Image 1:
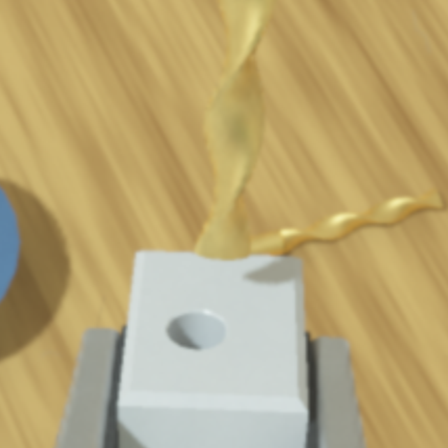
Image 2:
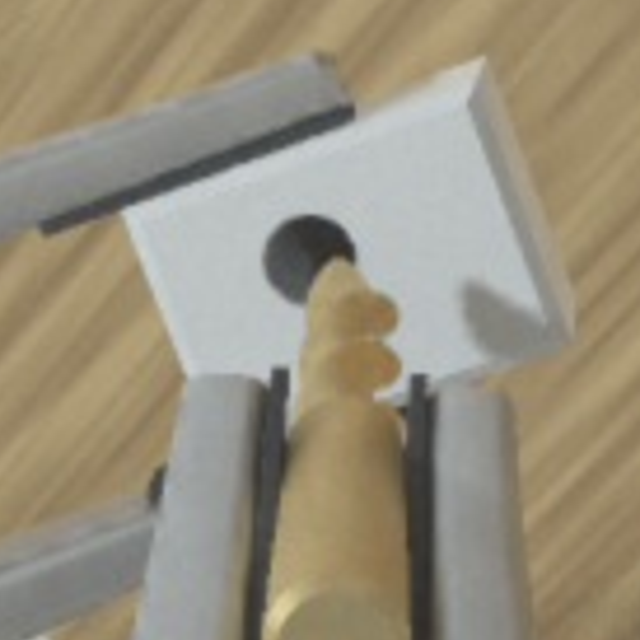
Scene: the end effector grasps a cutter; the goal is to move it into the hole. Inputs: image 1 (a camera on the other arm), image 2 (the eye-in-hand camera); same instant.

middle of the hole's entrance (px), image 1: (197, 329)
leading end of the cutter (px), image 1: (222, 253)
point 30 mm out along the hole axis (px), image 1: (203, 107)
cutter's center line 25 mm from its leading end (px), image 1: (240, 53)
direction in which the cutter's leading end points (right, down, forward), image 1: [-0.08, 0.79, 0.61]
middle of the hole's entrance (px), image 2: (311, 261)
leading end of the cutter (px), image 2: (353, 300)
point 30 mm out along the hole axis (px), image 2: (268, 333)
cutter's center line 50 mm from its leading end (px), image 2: (345, 465)
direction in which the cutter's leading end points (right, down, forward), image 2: [-0.01, -0.23, 0.97]
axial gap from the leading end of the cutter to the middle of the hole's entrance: 9.0 mm
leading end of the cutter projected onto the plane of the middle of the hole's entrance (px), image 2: (362, 280)
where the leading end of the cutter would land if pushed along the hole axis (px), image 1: (220, 313)

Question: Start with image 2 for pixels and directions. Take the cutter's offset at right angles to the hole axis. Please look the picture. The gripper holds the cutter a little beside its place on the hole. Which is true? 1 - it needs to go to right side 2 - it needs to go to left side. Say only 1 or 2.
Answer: 2

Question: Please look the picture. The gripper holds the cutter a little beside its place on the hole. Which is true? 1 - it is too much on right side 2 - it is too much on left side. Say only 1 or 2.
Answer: 1

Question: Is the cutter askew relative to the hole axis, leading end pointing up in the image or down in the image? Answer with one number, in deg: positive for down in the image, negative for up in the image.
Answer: -1

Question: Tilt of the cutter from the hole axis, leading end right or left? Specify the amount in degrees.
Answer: left, 4°

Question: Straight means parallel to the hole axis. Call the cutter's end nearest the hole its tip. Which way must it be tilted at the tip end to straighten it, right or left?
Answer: right

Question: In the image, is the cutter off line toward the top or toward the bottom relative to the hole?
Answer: Toward the bottom

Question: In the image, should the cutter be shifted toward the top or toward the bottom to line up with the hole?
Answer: Toward the top
